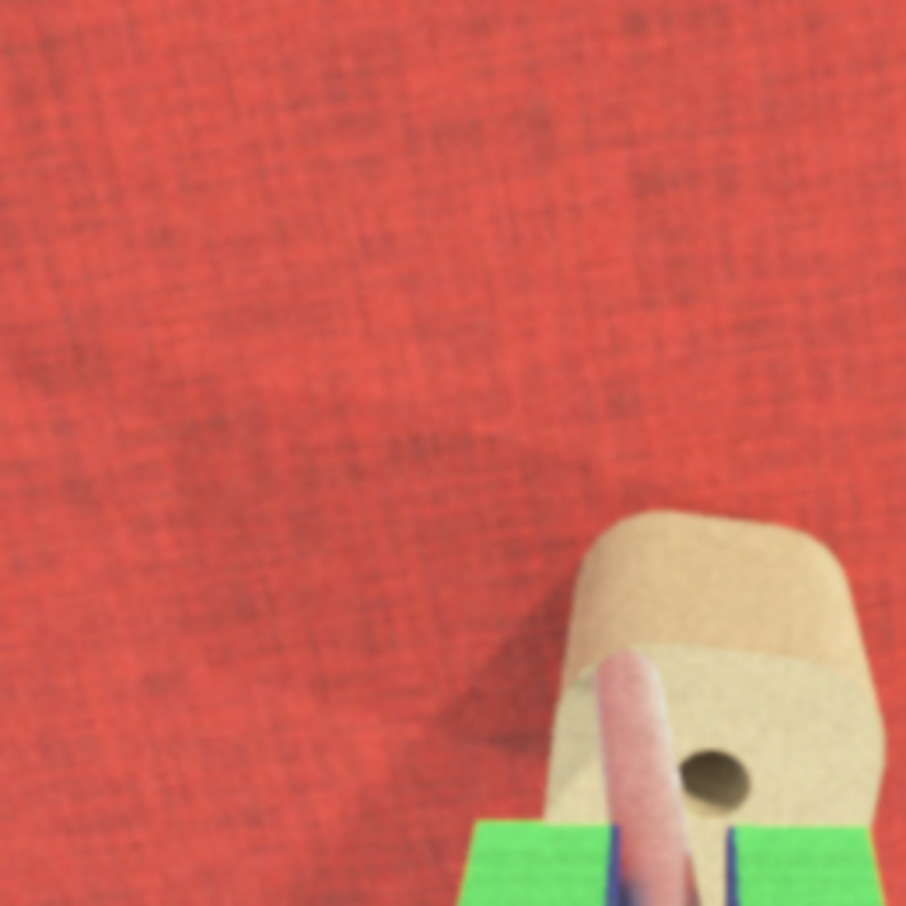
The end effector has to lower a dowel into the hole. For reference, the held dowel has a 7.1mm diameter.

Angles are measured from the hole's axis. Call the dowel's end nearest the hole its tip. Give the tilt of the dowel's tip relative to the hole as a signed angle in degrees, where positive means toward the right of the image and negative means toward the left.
-5.5°
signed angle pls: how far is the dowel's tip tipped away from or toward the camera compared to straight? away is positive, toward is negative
-3.2°
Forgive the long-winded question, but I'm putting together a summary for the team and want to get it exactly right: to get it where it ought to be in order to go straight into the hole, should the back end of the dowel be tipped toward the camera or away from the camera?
Toward
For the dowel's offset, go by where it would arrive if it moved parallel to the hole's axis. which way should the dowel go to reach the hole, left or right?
right
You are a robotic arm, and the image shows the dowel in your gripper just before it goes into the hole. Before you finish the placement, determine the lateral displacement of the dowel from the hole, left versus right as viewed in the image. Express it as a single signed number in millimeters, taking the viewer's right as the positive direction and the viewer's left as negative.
-9.2 mm
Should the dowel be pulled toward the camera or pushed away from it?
pushed
